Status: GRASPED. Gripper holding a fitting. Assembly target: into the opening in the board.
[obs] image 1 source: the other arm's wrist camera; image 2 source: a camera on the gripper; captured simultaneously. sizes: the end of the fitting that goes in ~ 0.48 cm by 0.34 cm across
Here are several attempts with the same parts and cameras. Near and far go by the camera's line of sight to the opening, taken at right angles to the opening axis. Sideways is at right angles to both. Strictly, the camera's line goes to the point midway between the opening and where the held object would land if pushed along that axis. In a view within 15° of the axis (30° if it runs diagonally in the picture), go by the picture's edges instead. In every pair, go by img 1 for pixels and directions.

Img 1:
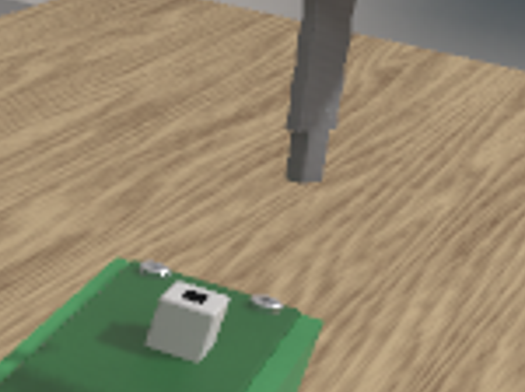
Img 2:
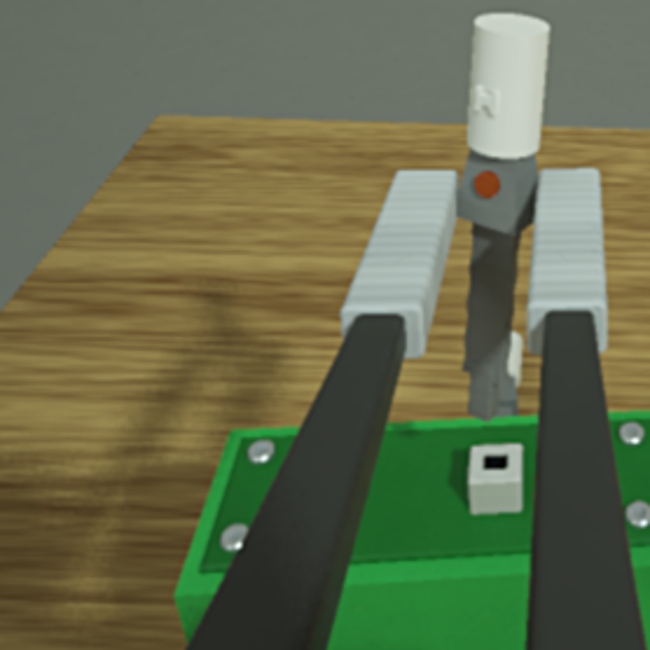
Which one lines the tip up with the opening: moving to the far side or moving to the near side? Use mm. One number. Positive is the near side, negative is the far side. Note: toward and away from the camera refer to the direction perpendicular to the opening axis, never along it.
-2.5

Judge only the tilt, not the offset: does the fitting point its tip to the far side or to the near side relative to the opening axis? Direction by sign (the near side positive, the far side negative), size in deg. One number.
6.5

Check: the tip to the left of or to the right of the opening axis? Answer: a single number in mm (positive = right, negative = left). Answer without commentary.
9.6

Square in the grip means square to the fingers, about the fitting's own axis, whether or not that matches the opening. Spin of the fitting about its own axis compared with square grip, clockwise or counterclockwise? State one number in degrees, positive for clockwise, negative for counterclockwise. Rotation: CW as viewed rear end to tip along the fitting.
28.0

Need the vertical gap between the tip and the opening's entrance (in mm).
25.1

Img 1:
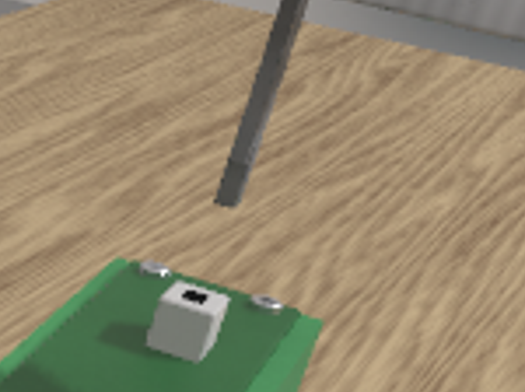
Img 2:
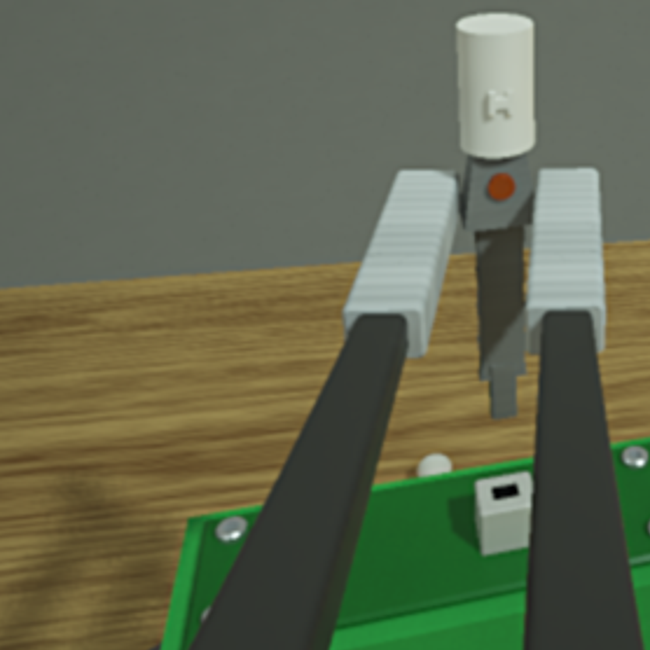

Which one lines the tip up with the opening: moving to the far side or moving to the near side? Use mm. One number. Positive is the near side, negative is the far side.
0.0

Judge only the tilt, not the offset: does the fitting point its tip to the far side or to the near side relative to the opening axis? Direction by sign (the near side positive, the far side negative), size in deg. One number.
0.0

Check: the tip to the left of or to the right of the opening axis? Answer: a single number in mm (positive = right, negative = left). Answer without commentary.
0.0

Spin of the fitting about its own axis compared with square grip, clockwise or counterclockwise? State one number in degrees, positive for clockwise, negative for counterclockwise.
-11.8

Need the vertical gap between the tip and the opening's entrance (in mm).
17.7

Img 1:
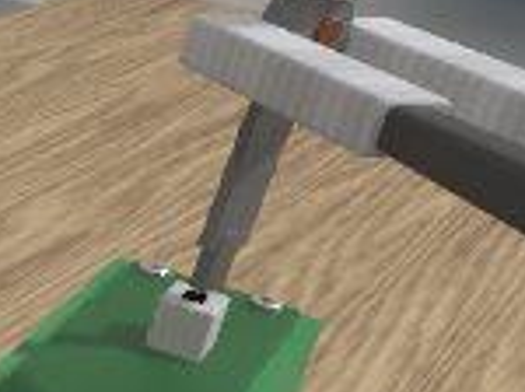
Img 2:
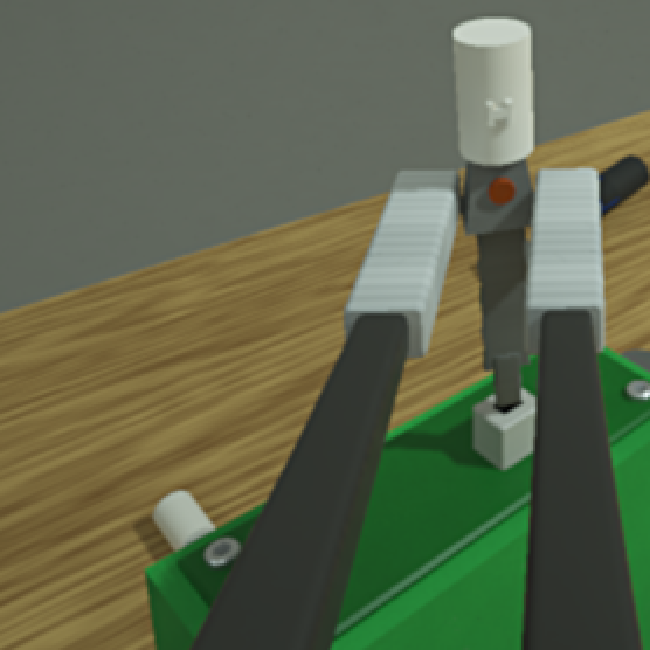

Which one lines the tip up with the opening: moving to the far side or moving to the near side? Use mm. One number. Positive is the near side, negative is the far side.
-1.2

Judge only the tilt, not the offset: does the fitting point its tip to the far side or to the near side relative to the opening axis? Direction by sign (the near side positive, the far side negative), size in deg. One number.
-4.5

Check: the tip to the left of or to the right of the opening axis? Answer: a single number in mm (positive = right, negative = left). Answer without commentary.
1.0

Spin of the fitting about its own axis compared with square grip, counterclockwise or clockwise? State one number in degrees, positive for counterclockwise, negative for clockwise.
12.1

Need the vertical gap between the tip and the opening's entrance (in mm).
2.5

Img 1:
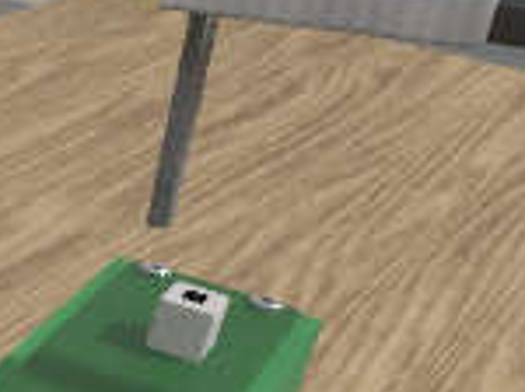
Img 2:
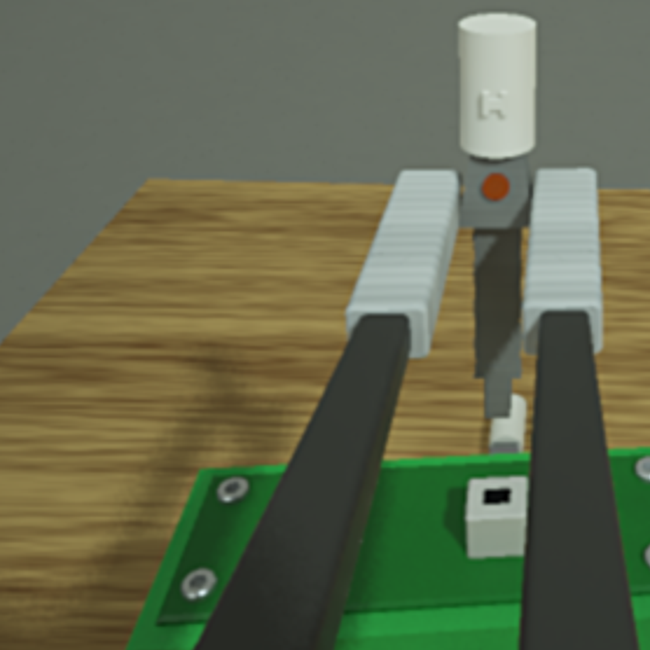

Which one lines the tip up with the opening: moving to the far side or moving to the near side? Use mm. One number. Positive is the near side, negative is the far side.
1.5

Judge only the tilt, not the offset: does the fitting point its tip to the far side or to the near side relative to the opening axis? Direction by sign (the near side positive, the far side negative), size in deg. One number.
1.9

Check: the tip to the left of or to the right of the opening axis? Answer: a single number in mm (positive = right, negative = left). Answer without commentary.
-9.0

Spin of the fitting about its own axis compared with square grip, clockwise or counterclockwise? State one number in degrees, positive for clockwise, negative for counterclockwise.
0.0

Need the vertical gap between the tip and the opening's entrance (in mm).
10.8
